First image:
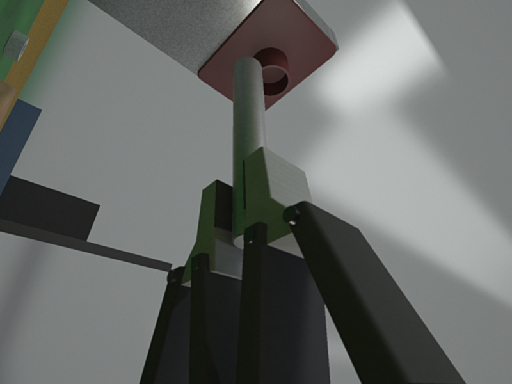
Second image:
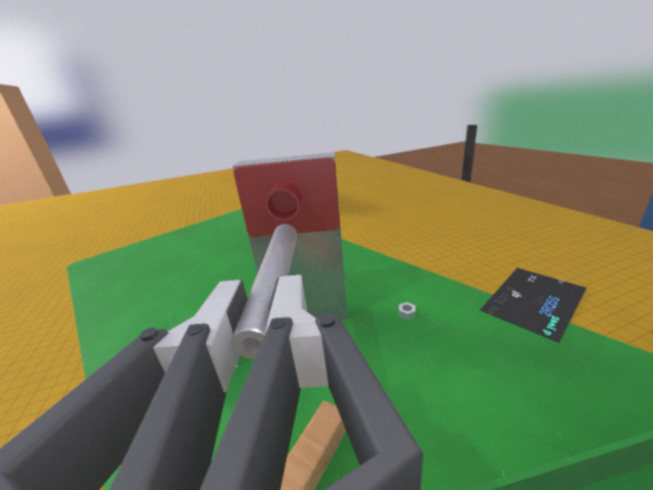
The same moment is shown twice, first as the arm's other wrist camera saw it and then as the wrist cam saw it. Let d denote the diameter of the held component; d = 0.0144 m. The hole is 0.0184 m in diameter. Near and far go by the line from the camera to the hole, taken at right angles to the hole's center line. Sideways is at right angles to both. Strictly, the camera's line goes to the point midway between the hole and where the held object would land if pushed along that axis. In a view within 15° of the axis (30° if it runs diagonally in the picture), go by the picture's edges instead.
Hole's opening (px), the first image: (271, 82)
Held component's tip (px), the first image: (247, 69)
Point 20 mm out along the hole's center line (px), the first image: (273, 107)
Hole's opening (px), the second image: (282, 205)
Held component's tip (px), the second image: (285, 234)
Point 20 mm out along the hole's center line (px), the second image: (277, 216)
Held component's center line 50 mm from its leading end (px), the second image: (272, 277)
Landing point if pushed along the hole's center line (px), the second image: (286, 230)
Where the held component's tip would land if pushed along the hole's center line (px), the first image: (247, 62)
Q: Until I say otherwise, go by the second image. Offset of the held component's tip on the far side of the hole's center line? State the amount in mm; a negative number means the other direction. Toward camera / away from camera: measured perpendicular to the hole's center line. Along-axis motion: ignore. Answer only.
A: 15.7
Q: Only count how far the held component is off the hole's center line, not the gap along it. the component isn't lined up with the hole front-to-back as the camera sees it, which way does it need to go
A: forward, toward the camera
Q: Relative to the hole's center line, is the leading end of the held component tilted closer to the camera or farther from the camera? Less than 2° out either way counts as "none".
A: none
